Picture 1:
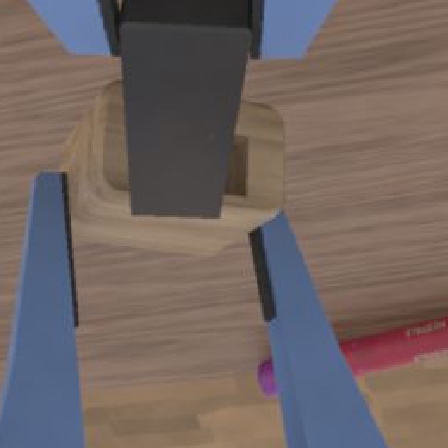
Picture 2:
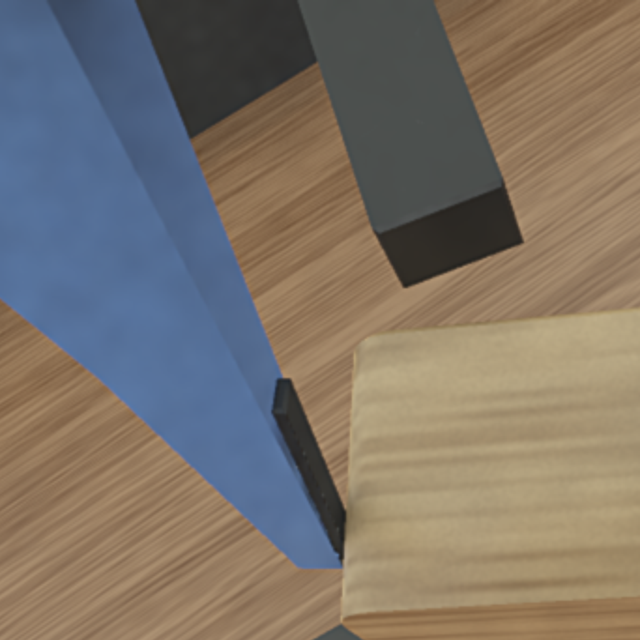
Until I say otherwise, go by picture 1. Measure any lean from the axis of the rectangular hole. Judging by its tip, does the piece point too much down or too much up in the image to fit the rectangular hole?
down

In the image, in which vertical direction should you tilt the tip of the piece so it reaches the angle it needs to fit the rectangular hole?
Up

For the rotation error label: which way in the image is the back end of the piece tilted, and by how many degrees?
Left, 18°

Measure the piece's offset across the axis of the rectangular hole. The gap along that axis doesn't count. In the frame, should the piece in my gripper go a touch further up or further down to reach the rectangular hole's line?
up

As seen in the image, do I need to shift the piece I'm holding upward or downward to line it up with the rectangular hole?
upward

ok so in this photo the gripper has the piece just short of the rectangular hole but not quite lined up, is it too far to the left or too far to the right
too far to the left

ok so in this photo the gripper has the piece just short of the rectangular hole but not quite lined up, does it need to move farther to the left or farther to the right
farther to the right
